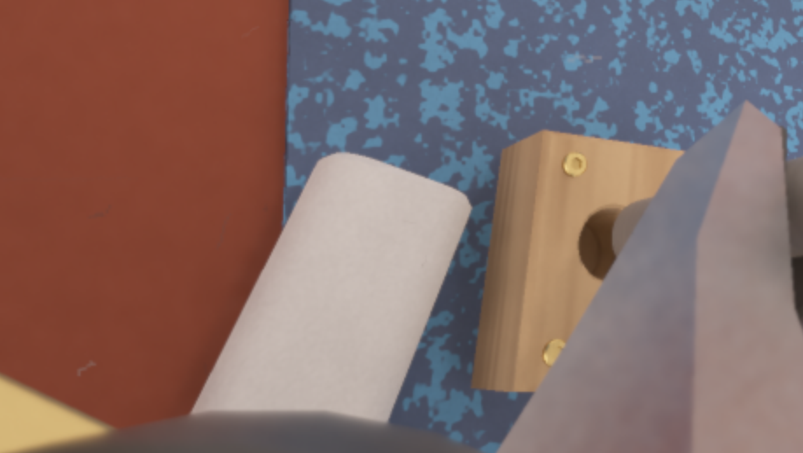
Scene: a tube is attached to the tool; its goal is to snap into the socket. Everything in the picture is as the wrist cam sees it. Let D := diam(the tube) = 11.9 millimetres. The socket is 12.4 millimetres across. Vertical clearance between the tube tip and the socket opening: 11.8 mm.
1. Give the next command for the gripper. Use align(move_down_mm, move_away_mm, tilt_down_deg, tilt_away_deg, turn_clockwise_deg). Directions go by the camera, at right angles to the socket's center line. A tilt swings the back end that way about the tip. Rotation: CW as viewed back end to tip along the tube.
align(0.0, 0.2, 0, 0, 0)
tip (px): [645, 237]
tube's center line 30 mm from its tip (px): [752, 216]
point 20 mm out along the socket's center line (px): [672, 232]
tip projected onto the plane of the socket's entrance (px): [612, 243]
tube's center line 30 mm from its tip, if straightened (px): [752, 215]
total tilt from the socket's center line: 0°
